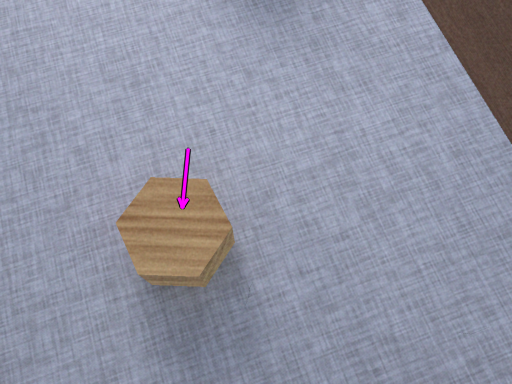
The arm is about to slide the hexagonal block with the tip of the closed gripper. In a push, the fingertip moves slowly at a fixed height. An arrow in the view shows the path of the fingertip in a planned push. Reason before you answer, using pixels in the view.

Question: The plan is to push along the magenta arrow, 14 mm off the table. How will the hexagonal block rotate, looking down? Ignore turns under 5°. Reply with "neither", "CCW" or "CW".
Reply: Center of mass: (178, 233)
Path: (188, 149) to (182, 207)
Looking along the push, its line passes 1 mm left of the center of mass.
That leaves almost no lever to turn it.
Answer: neither
